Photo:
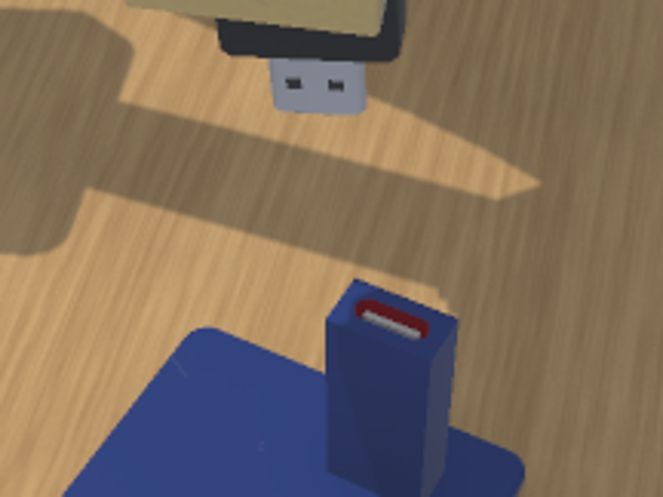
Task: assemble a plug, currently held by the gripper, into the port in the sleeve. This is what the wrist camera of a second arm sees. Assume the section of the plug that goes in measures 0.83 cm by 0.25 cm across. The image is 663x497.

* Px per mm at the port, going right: 9.3
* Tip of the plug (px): (320, 106)

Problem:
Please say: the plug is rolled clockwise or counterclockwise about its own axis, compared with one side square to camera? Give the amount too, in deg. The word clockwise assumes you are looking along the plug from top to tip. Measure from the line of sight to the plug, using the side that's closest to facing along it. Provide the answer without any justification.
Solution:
13° clockwise

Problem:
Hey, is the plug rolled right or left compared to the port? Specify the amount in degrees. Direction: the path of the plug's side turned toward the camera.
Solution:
19° right

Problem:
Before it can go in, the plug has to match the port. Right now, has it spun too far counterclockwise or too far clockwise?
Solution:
counterclockwise

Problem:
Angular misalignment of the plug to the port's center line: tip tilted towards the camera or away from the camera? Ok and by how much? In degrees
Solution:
2° towards

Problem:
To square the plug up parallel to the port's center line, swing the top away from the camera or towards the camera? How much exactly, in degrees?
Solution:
2° towards
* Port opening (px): (392, 319)
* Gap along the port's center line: 33 mm

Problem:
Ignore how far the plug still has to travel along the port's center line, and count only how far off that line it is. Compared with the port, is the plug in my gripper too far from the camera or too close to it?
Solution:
It's too close to the camera.
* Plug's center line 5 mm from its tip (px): (315, 59)
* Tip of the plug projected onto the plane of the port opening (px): (324, 350)
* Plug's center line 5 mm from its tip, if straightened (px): (319, 60)
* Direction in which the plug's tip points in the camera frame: [0.07, 0.59, 0.80]
